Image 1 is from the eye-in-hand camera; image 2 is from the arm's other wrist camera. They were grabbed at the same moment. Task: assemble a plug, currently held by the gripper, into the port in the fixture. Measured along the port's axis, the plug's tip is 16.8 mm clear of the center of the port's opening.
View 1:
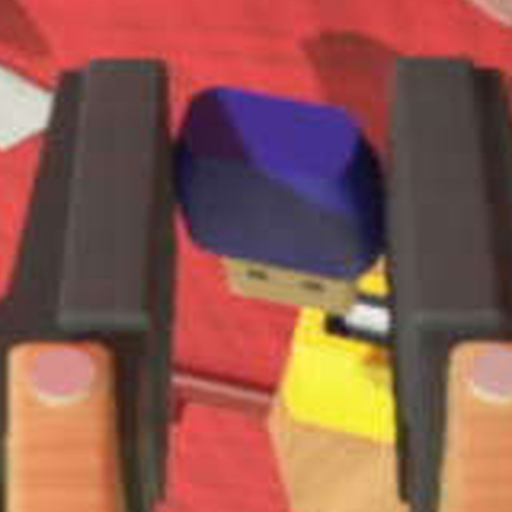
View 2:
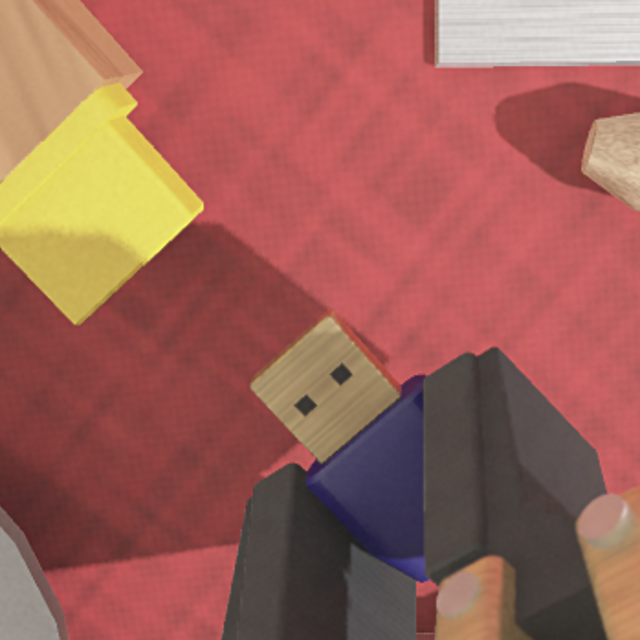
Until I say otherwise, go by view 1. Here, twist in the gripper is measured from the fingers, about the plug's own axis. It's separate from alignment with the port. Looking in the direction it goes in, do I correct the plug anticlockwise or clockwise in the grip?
anticlockwise
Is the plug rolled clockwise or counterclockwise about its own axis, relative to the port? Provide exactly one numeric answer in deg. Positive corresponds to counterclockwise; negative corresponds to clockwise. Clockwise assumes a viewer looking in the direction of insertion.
0
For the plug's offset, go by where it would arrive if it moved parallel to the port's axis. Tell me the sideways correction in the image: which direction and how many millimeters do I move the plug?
Right, 8.6 mm
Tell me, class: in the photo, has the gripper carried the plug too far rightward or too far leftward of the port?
It has carried it too far leftward.
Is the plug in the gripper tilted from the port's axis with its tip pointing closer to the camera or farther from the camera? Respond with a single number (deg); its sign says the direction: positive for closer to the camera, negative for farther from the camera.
0
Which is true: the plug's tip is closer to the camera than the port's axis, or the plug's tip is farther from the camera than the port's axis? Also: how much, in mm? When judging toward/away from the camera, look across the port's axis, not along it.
2.1 mm closer
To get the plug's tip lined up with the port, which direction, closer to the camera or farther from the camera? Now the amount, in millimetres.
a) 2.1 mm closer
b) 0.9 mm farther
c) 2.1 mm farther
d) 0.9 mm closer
c
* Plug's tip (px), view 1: (296, 284)
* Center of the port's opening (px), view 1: (388, 322)
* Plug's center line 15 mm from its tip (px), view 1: (283, 214)
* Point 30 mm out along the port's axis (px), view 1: (377, 189)
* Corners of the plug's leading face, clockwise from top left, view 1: (242, 251), (363, 276), (351, 318), (229, 292)
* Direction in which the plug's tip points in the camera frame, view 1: [0.09, 0.43, 0.90]
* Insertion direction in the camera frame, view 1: [0.09, 0.43, 0.90]
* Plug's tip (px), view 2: (289, 346)
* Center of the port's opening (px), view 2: (142, 265)
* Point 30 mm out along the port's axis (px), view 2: (324, 460)
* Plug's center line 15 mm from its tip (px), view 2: (380, 445)
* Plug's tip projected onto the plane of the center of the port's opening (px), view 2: (182, 229)
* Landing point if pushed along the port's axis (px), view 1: (309, 352)
